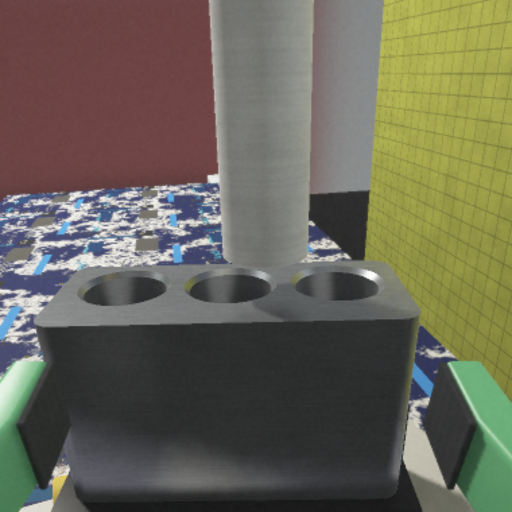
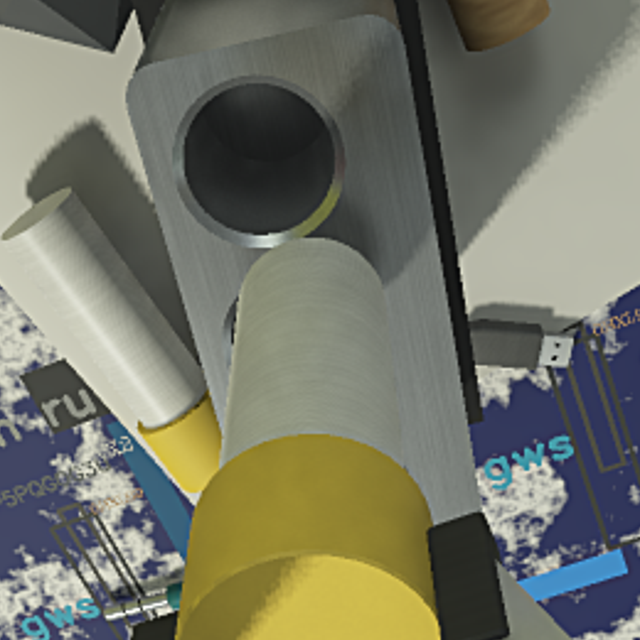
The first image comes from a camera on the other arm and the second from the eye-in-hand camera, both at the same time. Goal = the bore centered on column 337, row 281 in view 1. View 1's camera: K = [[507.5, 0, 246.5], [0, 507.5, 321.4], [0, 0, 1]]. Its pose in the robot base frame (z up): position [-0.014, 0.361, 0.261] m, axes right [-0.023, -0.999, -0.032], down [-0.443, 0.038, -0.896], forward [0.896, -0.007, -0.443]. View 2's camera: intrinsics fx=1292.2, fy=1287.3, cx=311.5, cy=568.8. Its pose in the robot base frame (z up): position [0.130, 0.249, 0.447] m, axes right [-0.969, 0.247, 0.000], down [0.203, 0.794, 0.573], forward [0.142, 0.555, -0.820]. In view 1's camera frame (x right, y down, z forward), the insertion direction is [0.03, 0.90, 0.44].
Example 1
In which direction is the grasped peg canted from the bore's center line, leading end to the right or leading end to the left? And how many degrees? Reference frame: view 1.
0°

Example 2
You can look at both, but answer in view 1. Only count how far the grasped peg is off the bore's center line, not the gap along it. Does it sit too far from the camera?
No.

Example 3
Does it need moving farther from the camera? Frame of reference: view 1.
Yes.

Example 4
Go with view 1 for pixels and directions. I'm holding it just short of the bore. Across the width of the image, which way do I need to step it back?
To the right.

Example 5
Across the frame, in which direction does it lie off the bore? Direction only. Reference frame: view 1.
left
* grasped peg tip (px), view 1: [265, 253]
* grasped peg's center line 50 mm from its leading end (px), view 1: [262, 97]
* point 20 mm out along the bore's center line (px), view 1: [339, 229]
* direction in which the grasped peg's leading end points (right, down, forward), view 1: [0.03, 0.90, 0.44]
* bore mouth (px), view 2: [258, 164]
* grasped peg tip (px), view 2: [312, 308]
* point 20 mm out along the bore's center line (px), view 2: [255, 198]
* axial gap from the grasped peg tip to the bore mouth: 0.014 m
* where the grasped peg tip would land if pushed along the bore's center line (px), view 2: [312, 282]
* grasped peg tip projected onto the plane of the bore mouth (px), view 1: [265, 288]

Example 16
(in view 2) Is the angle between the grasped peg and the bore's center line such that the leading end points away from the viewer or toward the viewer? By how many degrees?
0°
